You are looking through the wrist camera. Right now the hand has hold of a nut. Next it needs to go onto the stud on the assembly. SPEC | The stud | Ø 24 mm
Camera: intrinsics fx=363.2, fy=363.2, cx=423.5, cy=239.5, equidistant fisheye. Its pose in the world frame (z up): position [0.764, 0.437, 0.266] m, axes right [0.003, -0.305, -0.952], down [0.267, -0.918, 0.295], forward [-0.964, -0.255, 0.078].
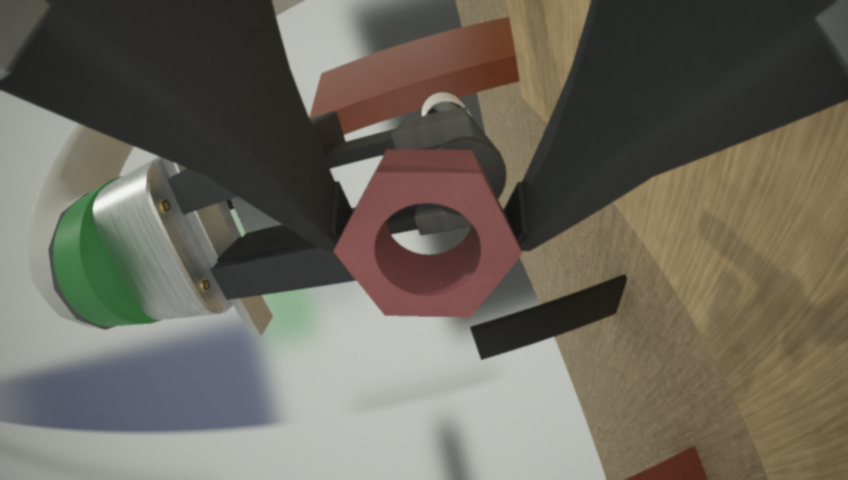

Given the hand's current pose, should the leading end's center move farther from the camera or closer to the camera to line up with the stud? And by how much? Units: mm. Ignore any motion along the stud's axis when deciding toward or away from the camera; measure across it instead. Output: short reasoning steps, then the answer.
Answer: Leading end at (429,216), stud at (466,178)
Gap along the axis ≈ 1.7 mm
Pushed straight on, it lands at (428,213)
Its miss has a component of 28.5 px farther from the camera
Scale that way ≈ 3.33 px/mm
Offset = 28.5 / 3.33 = 8.6 mm
Final answer: 8.6 mm closer

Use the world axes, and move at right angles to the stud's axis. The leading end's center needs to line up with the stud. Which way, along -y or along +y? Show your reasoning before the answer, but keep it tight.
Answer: Move right ≈ 11.8 mm, along [0.04, -0.14, -0.99]
Move farther from the camera ≈ -8.6 mm, along [-0.22, -0.97, 0.13]
y: 11.8 × -0.14 + -8.6 × -0.97 = 6.7 mm
Final answer: +y

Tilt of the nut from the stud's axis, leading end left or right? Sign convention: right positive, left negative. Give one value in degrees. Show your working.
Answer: Leading end at (429,216)
20 mm back along its center line: (427,251)
If it were straight, that would be at (430,252)
The difference has a component of 2.4 px left
At about 4.32 px/mm, that's 2.4 / 4.32 = 0.6 mm
Its tail end leans asin(0.6 / 20) = 2° that way, so its leading end points right
Final answer: 2

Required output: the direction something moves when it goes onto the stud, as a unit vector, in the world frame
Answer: [-0.98, 0.21, -0.07]

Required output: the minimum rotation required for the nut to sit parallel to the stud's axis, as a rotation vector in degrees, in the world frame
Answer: [0, 1, 0]

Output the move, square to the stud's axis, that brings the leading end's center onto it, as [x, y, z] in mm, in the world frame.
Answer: [2.3, 6.6, -12.7]

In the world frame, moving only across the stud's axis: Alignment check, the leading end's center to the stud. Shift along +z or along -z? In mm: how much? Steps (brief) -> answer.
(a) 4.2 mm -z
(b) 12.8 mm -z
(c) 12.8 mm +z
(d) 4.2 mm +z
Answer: Move right ≈ 11.8 mm, along [0.04, -0.14, -0.99]
Move farther from the camera ≈ -8.6 mm, along [-0.22, -0.97, 0.13]
z: 11.8 × -0.99 + -8.6 × 0.13 = -12.8 mm
Final answer: b

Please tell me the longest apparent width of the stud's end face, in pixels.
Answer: 79

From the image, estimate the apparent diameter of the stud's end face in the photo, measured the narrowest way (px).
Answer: 74
